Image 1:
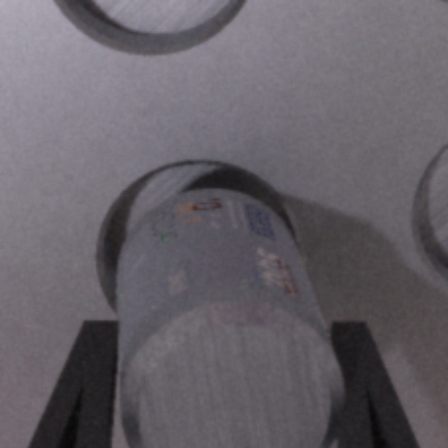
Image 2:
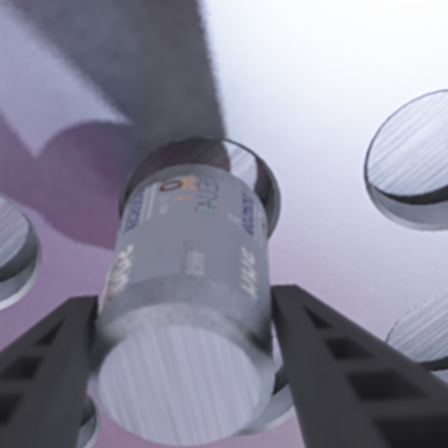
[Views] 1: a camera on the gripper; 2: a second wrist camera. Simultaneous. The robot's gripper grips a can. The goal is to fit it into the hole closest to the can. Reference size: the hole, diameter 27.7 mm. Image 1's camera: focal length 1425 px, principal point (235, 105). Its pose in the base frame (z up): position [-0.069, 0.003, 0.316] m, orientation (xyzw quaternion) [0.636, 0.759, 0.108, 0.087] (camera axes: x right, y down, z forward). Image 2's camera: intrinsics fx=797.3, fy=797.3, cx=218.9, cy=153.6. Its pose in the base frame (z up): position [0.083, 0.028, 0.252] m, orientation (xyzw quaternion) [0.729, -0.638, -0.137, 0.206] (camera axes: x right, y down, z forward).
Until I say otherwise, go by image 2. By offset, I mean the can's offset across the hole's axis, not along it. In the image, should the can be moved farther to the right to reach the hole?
Yes
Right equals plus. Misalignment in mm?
-1.2 mm
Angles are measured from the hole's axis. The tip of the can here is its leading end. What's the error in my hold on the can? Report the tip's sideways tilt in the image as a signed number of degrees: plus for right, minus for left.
5°
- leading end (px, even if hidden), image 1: (208, 269)
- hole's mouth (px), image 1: (200, 259)
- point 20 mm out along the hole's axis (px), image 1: (197, 318)
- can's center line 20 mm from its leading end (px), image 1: (219, 332)
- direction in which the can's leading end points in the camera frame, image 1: [-0.09, -0.28, 0.95]
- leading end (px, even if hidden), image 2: (194, 221)
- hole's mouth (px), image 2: (200, 208)
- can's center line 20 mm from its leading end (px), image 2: (188, 291)
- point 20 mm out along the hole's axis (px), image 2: (205, 275)
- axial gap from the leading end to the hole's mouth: 4.1 mm
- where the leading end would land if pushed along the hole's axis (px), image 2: (194, 208)
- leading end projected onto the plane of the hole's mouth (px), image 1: (208, 258)
